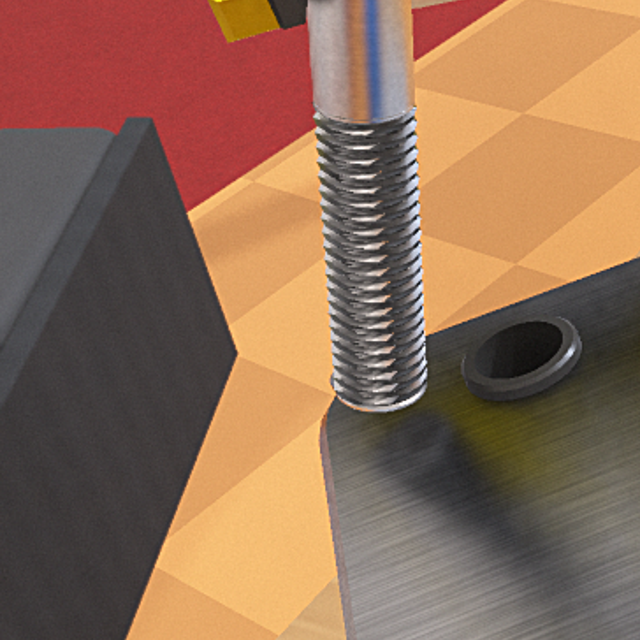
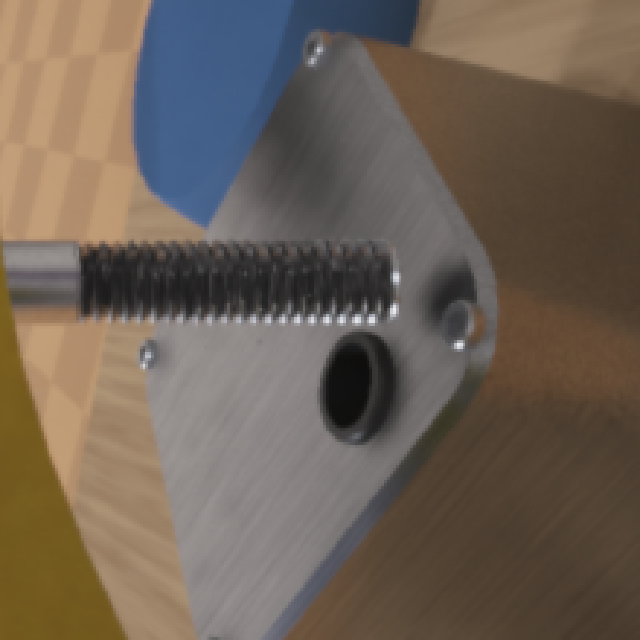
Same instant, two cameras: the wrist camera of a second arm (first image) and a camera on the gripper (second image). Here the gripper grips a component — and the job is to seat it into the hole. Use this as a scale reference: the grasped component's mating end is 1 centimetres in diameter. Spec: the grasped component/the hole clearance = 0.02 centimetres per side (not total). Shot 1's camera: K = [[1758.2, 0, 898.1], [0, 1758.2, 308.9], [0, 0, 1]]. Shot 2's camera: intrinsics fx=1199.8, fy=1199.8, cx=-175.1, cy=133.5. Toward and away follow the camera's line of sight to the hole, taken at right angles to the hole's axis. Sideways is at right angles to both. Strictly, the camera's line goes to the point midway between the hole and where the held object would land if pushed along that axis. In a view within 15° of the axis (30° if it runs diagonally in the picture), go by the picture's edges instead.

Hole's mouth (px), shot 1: [518, 349]
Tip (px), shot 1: [381, 388]
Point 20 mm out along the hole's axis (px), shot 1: [457, 202]
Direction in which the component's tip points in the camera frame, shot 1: [-0.11, 0.85, 0.52]
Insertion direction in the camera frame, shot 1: [0.20, 0.79, 0.58]
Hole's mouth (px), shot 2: [347, 385]
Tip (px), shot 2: [387, 281]
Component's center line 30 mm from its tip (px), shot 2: [115, 281]
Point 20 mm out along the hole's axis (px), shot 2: [188, 349]
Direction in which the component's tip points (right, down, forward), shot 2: [0.99, -0.02, -0.12]
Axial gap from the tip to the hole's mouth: 2.4 mm
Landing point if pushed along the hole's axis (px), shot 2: [407, 286]
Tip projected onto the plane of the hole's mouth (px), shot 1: [389, 405]
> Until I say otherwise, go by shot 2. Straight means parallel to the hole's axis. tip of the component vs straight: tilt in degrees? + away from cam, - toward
-12°
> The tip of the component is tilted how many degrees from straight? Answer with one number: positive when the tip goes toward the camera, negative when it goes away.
+12°
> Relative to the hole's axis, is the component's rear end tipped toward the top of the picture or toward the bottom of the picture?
Down
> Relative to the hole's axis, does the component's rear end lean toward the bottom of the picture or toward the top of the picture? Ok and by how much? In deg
Down, 13°
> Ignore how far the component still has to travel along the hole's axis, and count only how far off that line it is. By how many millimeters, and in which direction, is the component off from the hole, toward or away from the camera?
8.3 mm toward the camera
